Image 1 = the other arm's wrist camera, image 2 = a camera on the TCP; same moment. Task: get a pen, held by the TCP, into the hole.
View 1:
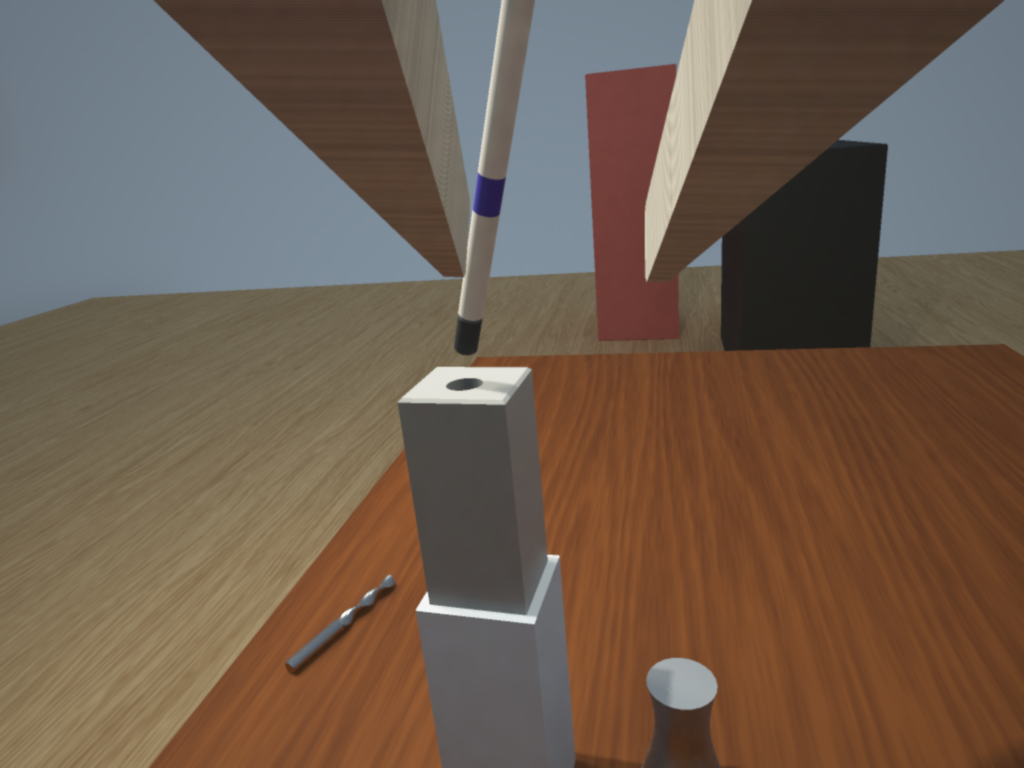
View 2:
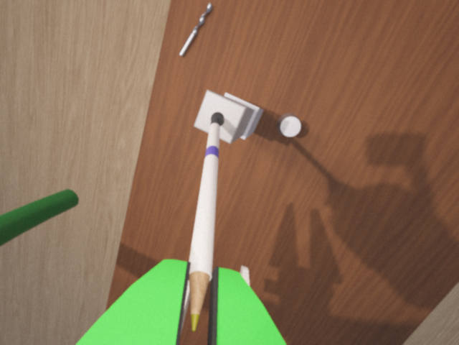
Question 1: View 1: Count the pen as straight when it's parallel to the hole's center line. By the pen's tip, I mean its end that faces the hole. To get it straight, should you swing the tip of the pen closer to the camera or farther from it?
closer
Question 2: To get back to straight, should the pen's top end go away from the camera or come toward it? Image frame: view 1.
Away
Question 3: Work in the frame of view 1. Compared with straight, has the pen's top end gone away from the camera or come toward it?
Toward
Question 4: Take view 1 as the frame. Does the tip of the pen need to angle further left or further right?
Further right
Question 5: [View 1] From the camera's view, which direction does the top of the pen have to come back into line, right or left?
Left
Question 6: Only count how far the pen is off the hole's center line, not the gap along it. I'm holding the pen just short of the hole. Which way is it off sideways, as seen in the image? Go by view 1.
Right.
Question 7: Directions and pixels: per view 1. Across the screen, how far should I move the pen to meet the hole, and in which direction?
1.4 mm to the left
